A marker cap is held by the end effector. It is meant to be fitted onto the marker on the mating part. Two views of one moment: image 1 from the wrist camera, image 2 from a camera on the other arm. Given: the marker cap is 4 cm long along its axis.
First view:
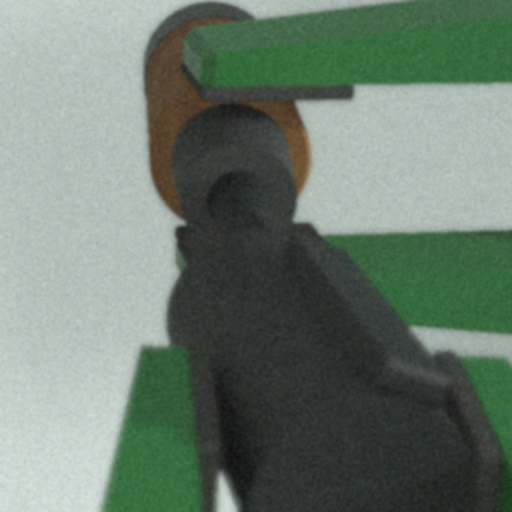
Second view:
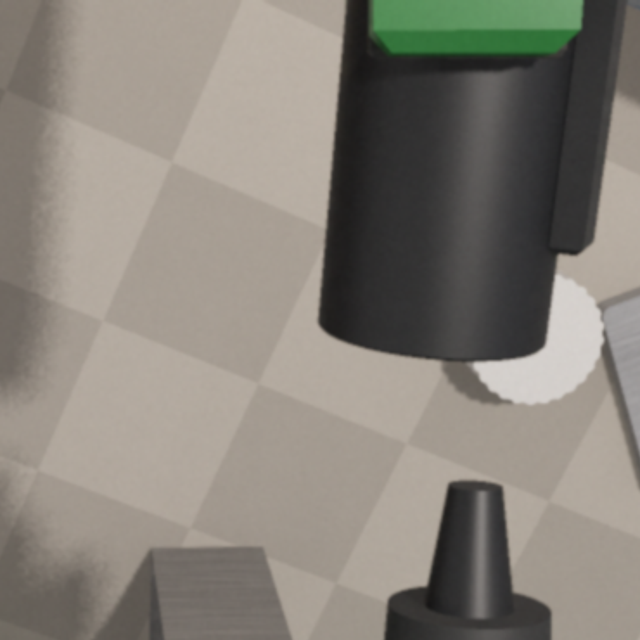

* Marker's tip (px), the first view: (246, 232)
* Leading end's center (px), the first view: (253, 314)
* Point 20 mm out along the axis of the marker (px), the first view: (262, 307)
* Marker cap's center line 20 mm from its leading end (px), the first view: (302, 398)
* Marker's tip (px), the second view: (475, 485)
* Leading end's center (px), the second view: (430, 334)
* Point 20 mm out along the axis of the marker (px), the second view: (489, 234)
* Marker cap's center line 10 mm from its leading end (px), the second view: (444, 208)
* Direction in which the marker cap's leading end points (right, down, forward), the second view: [-0.06, 0.96, 0.29]
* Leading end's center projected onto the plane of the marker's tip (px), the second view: (423, 483)
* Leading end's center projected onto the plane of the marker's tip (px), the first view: (244, 269)

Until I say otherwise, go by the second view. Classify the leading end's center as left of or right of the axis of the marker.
Left

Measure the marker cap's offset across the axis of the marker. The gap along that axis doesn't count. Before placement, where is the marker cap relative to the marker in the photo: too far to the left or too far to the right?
It's too far to the left.

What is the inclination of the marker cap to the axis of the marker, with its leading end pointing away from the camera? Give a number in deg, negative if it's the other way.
7

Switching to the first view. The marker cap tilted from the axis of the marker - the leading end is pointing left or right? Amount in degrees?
8° left

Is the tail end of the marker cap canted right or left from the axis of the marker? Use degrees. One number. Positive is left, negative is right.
-8
